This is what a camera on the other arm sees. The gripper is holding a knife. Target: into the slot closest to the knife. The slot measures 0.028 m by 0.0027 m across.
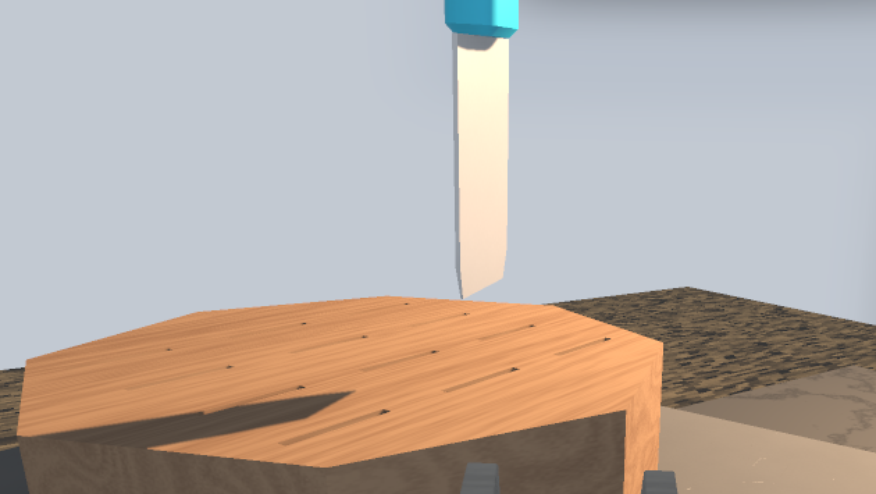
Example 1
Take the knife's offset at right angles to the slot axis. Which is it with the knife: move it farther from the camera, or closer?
Move it farther from the camera, 3 mm.

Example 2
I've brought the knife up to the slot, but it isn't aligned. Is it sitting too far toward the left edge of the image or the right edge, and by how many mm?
The right edge, 1 mm

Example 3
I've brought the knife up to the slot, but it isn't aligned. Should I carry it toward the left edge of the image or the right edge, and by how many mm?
The left edge, 1 mm

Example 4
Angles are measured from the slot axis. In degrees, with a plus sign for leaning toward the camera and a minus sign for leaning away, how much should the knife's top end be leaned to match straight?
-5°

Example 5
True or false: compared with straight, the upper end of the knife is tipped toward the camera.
True

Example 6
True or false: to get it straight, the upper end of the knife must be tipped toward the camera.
False
